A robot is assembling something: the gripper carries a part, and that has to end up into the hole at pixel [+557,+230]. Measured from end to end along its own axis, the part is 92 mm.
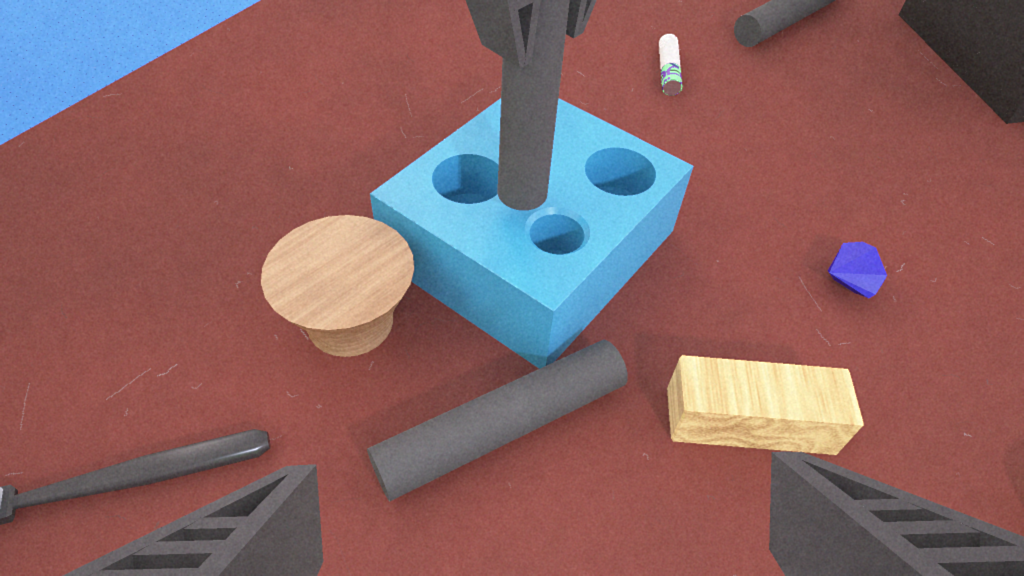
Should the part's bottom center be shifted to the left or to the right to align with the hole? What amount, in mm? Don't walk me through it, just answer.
14.2 mm right
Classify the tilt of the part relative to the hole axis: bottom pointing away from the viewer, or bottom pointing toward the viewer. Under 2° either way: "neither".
neither
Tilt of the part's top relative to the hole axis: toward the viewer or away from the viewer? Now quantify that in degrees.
0°
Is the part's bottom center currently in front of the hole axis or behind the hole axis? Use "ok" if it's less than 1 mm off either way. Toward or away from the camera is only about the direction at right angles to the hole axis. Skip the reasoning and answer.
behind
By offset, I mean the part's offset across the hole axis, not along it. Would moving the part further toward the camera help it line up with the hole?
Yes
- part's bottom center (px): [522, 192]
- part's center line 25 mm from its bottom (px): [526, 138]
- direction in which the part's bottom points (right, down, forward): [-0.04, 0.63, 0.78]
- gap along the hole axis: 8.6 mm
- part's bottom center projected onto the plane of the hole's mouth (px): [521, 209]
